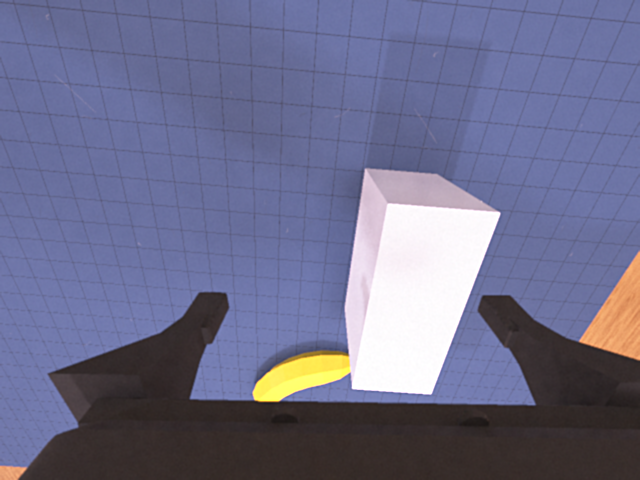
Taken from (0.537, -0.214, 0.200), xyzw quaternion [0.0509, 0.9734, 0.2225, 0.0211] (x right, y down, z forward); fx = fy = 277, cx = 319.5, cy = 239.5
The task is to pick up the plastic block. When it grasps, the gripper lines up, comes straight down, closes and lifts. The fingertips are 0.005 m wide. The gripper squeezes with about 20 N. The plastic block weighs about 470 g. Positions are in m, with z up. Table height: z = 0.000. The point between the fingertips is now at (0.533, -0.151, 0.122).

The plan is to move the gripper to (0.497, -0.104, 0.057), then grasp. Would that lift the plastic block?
Yes
